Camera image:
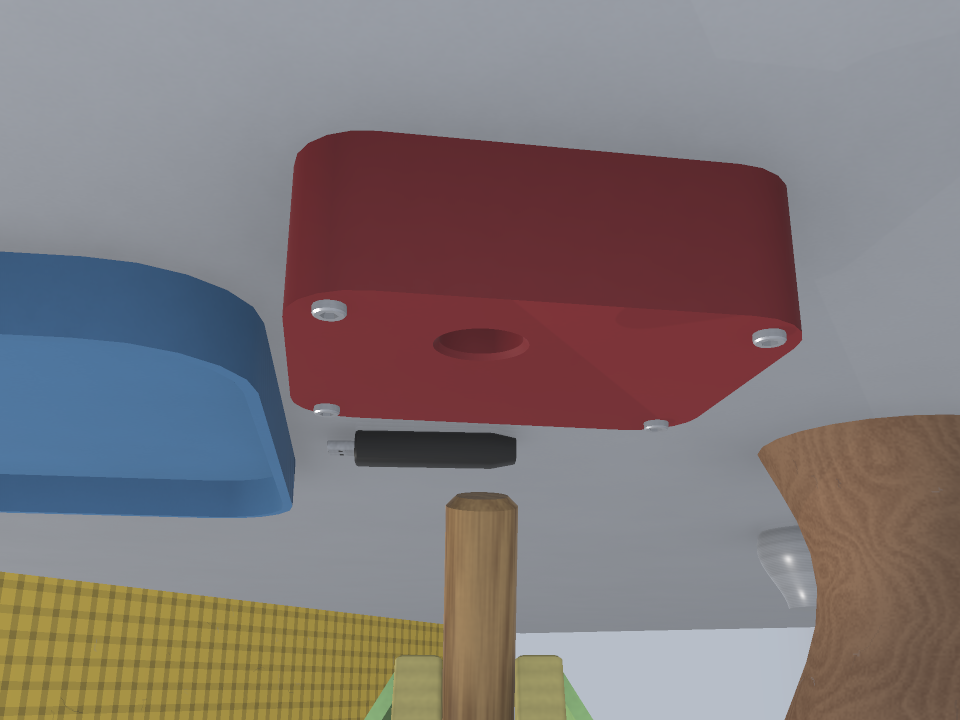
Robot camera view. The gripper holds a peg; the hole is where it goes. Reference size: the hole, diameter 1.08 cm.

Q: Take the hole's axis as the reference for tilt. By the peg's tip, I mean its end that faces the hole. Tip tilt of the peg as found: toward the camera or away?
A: As found, the tip is tilted 19° toward the camera.

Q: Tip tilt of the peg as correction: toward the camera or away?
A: As correction, the tip should be tilted 19° away from the camera.

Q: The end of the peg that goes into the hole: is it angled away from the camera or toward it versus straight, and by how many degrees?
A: Toward the camera, 19°

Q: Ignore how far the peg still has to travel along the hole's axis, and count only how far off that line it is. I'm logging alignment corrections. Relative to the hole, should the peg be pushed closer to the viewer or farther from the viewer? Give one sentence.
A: It should be pushed closer to the viewer.
